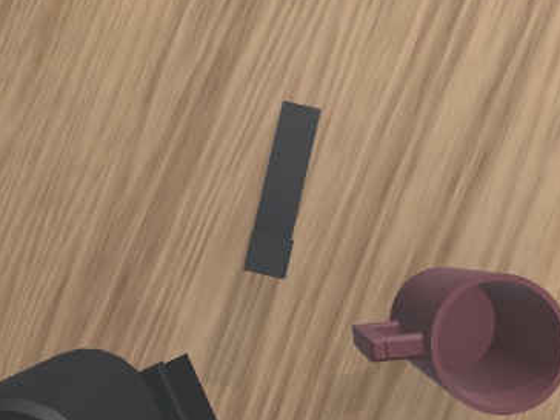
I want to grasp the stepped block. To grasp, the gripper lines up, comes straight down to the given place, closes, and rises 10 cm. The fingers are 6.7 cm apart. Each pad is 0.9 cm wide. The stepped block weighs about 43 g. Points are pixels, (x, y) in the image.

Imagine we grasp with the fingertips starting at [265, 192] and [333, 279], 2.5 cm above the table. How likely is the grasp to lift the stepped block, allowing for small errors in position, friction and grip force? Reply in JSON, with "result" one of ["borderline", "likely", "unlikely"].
{"result": "unlikely"}
